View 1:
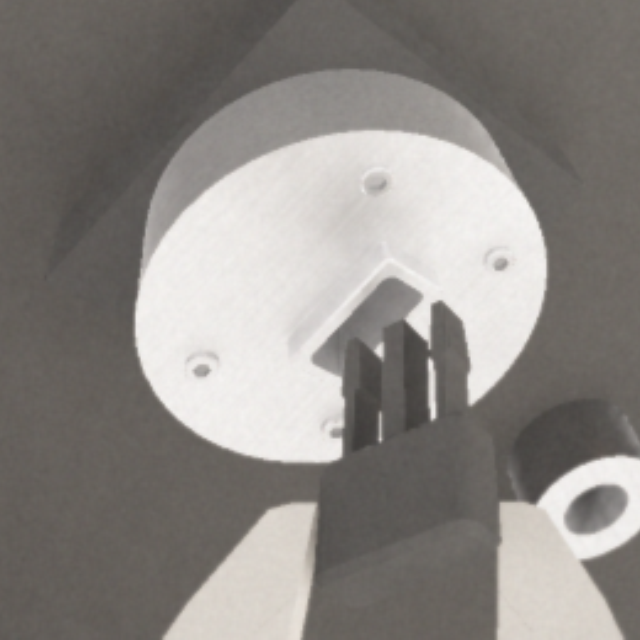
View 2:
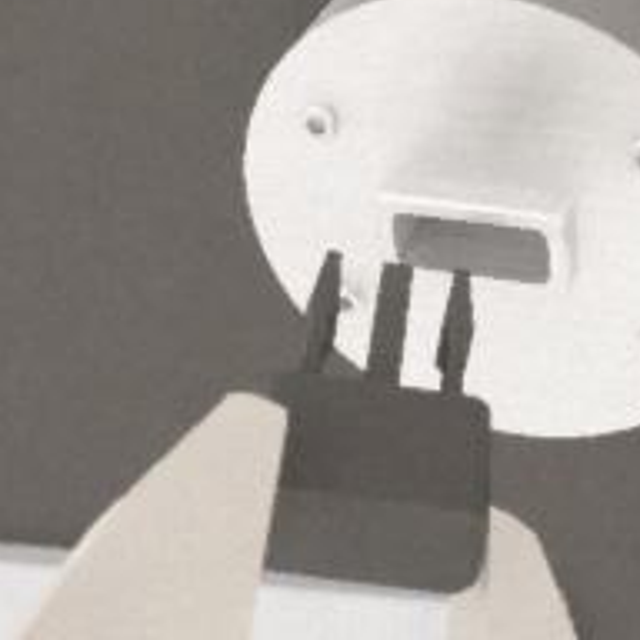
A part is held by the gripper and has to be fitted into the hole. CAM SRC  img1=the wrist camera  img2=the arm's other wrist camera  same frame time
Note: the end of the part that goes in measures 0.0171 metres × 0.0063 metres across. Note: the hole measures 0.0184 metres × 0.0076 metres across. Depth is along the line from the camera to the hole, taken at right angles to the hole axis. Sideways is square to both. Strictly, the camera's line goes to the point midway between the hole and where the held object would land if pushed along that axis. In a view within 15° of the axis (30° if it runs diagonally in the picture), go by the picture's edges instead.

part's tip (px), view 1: [405, 331]
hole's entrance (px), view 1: [367, 327]
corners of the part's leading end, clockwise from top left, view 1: [346, 341], [441, 299], [464, 322], [371, 363]
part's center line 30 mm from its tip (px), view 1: [407, 555]
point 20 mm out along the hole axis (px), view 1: [390, 432]
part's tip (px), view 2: [394, 283]
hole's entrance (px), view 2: [470, 248]
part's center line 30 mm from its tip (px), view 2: [360, 531]
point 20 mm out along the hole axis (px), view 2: [407, 387]
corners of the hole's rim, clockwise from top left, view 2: [389, 211], [547, 230], [552, 287], [396, 265]
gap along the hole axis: 7.1 mm
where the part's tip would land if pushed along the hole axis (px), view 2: [417, 240]
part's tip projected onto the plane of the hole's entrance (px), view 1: [396, 299]
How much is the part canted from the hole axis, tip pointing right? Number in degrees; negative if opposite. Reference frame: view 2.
-14
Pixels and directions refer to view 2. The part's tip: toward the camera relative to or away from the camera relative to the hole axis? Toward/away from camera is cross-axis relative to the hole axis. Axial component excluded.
away
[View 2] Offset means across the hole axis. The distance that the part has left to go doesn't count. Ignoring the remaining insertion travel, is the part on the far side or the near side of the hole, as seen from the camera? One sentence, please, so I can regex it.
It is on the far side.
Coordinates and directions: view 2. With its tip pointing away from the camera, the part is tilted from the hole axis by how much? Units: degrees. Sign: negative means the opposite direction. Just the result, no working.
8
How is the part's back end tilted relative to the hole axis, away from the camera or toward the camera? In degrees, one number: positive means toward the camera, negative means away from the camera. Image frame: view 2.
8
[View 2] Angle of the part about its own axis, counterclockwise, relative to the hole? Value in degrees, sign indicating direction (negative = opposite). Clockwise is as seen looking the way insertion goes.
-14
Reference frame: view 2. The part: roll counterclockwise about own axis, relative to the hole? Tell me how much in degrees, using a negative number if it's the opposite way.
-14
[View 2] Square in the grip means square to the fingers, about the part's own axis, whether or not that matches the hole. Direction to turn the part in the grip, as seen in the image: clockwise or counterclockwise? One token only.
clockwise
